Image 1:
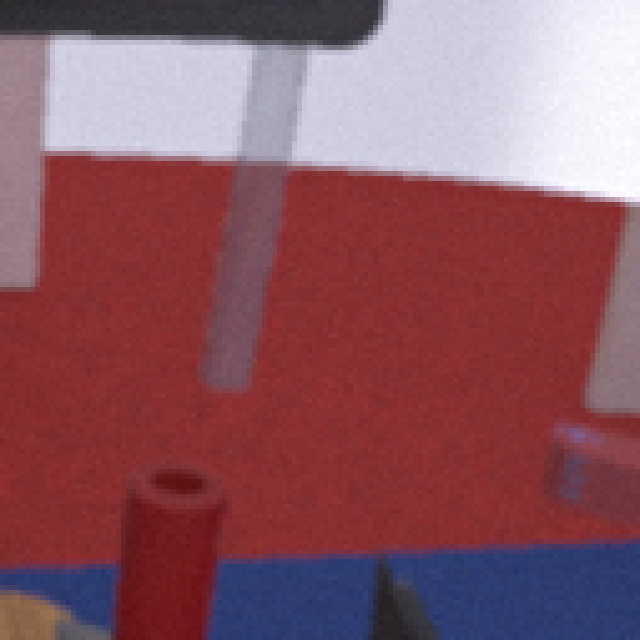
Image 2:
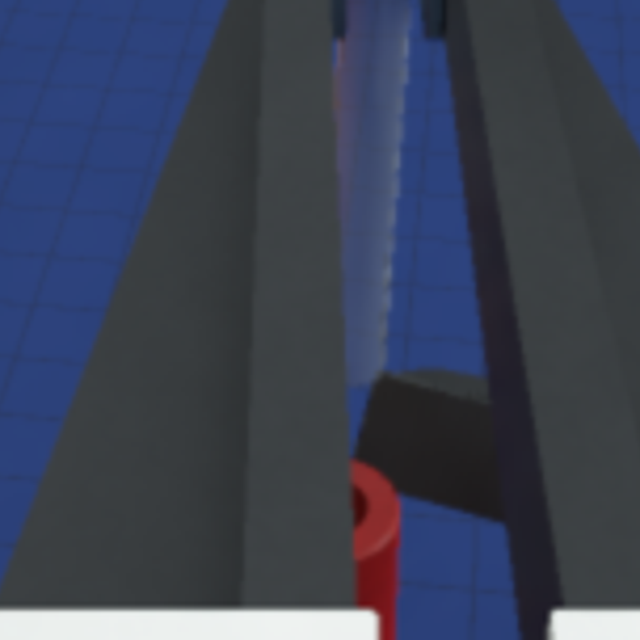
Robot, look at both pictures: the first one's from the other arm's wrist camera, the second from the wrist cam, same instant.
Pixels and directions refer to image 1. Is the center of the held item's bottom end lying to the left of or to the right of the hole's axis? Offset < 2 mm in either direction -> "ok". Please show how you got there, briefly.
Tip at [223, 381], hole at [178, 482]
Gap along the axis ≈ 14.3 mm
Pushed straight in, it lands at [210, 486]
Its miss has a component of 32.3 px right
Scale that way ≈ 7.95 px/mm
Offset = 32.3 / 7.95 = 4.1 mm
Answer: right
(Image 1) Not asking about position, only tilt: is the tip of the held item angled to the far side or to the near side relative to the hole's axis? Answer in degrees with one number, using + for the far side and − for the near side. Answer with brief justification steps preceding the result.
If it were straight, the held item would be seen about 69° from end-on
It's seen about 68° from end-on
Its rear end leans 69 - 68 = 1° to the near side, so its tip points to the far side
Answer: +1
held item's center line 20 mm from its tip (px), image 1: [252, 222]
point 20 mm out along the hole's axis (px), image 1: [195, 332]
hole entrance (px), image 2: [331, 505]
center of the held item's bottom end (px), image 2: [351, 364]
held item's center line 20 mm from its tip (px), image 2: [363, 186]
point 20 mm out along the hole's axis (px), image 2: [334, 345]
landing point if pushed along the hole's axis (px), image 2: [349, 476]
